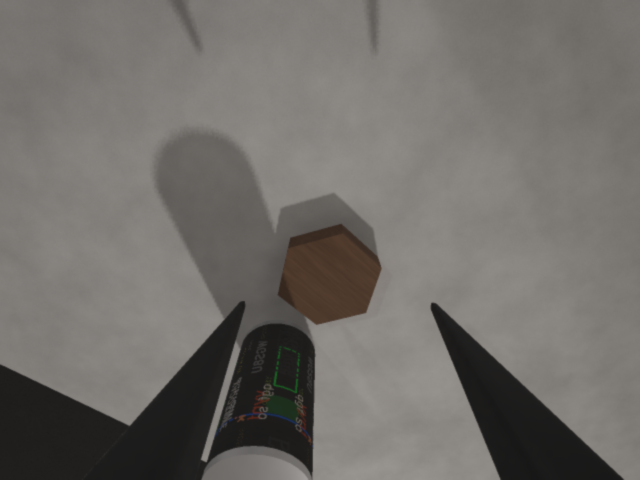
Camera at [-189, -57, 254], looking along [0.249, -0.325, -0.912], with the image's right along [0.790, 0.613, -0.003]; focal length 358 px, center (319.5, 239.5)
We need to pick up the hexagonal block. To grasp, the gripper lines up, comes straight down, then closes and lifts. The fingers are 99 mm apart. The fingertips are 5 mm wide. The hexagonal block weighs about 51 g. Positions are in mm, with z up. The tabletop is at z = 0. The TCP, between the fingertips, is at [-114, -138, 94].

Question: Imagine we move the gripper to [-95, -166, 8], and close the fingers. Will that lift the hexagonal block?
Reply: Yes

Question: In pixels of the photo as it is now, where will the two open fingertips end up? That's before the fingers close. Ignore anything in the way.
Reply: [267, 277] and [392, 278]

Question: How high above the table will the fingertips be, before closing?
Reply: 8 mm

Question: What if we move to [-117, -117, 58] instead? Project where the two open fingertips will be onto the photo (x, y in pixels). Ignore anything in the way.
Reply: [272, 244] and [436, 246]

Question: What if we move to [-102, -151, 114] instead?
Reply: [244, 355] and [440, 357]

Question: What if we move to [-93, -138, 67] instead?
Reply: [282, 296] and [443, 298]

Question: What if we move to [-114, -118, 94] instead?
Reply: [266, 278] and [457, 280]

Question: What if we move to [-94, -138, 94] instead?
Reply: [276, 322] and [456, 324]

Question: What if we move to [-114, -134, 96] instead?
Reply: [248, 301] and [436, 303]

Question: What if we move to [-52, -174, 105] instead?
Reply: [298, 410] and [468, 411]

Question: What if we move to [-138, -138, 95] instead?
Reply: [205, 280] and [397, 282]
